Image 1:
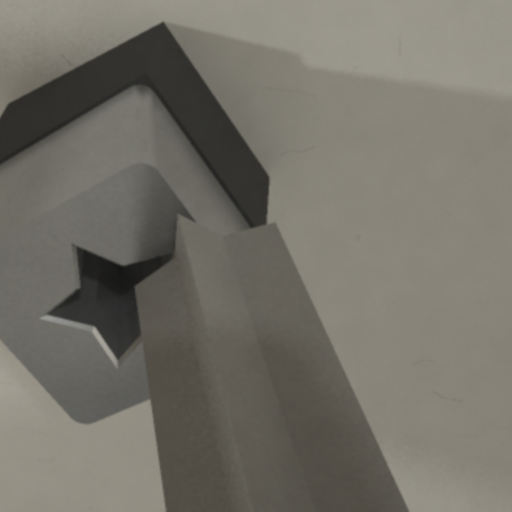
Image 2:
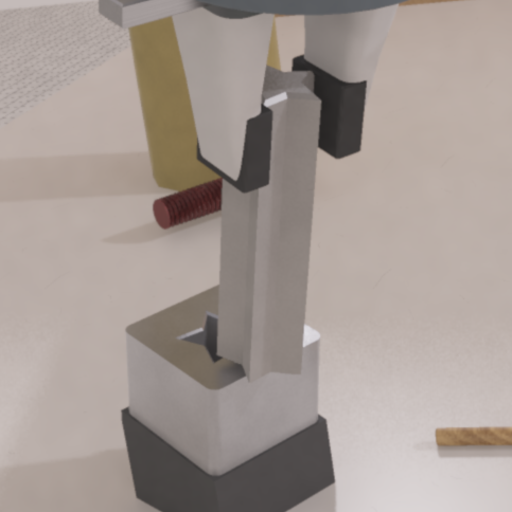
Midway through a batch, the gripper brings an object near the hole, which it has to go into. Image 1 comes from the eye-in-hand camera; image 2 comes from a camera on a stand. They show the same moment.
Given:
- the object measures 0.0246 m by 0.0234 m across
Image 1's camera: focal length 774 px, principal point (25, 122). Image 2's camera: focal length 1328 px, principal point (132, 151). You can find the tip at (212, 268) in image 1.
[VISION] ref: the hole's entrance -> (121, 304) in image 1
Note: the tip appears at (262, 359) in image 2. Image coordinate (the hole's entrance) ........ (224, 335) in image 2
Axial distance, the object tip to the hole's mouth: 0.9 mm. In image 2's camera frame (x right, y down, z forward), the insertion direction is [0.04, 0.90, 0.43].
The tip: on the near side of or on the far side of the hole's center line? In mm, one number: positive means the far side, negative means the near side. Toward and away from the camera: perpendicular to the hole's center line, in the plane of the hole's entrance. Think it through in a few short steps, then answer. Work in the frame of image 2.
Image 2: tip at (262, 359), hole at (224, 335)
Image 1: tip at (212, 268), hole at (121, 304)
Let g be the gap along the axis, d the offset away from image 2's camera, and s the offset to the right in image 2
s ≈ 10.8 mm
In image 2 it looks -6.7 mm out along the axis: 0.83 g + 0.55 d - 0.01 s = -6.7
In image 1 it looks 14.7 mm across the axis (right is positive): -0.99 d + 0.13 s = 14.7
Solving: g = 1.0 mm, d = -13.4 mm
Final answer: -13.4
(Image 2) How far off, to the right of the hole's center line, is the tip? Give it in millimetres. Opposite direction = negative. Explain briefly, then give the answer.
Tip at (262, 359), hole at (224, 335)
Gap along the axis ≈ 0.9 mm
Pushed straight in, it lands at (262, 362)
Its miss has a component of 37.3 px right
Scale that way ≈ 3.46 px/mm
Offset = 37.3 / 3.46 = 10.8 mm
Final answer: 10.8
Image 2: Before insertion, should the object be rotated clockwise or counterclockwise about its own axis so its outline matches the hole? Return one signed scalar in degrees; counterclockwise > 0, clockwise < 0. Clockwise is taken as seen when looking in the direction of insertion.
5
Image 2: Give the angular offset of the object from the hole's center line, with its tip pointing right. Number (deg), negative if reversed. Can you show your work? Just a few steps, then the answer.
Tip at (262, 359)
50 mm back along its center line: (270, 212)
If it were straight, that would be at (263, 204)
The difference has a component of 6.9 px right
At about 3.76 px/mm, that's 6.9 / 3.76 = 1.8 mm
Its rear end leans asin(1.8 / 50) = 2° that way, so its tip points left
Final answer: -2
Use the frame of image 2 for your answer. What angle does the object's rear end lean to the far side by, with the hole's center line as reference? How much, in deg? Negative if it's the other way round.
-4
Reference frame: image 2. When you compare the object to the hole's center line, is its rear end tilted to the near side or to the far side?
near side
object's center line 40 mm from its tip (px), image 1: (274, 475)
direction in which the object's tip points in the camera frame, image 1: [0.04, -0.42, 0.90]
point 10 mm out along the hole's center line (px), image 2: (224, 306)
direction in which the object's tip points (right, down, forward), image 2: [0.01, 0.86, 0.50]
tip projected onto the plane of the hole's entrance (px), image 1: (212, 265)
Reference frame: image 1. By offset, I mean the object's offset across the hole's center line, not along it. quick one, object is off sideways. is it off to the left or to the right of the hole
to the right
